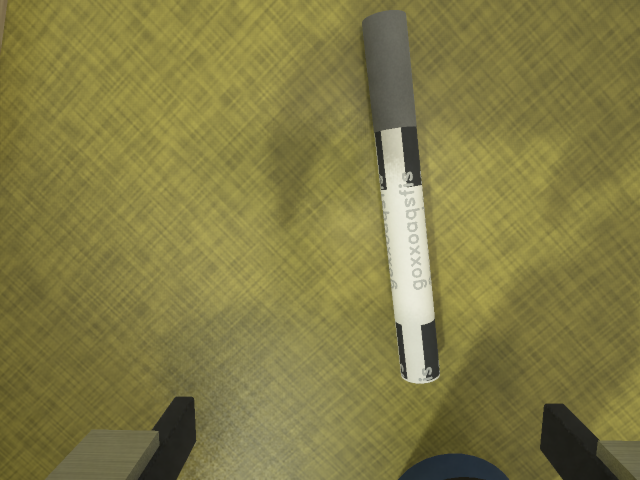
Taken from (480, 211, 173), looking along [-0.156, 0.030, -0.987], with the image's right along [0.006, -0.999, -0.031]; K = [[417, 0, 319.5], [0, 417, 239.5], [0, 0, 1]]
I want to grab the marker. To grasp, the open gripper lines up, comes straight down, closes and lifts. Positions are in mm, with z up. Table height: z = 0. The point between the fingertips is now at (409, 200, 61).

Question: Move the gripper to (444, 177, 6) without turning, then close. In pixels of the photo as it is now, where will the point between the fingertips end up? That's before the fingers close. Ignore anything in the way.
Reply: (415, 264)

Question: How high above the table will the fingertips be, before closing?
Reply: 6 mm

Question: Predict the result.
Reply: It's held firmly, and lifts cleanly.

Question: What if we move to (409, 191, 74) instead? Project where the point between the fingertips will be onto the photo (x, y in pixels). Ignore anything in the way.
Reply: (405, 450)

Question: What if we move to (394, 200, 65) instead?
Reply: (365, 477)
